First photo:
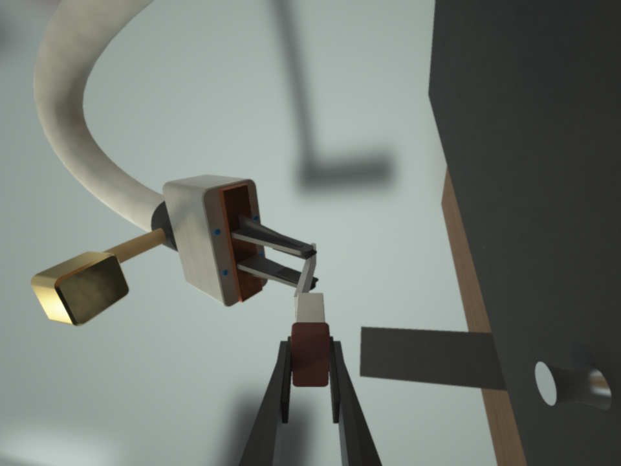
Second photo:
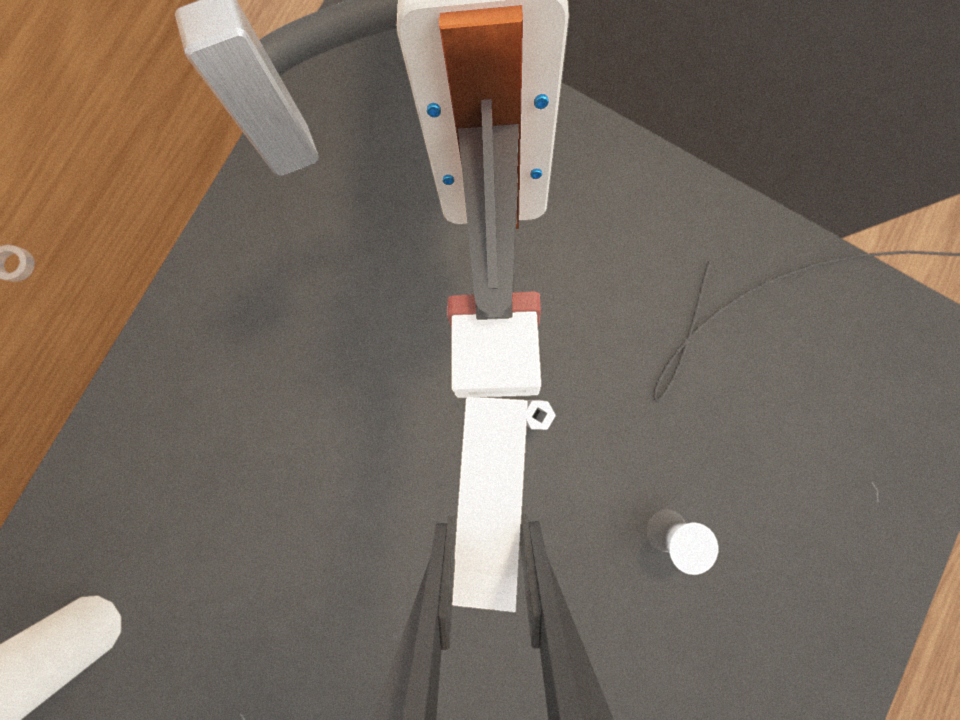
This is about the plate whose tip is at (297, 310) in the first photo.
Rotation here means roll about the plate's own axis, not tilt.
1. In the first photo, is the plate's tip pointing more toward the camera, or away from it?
toward
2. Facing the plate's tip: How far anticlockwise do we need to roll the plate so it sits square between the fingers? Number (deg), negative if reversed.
+4
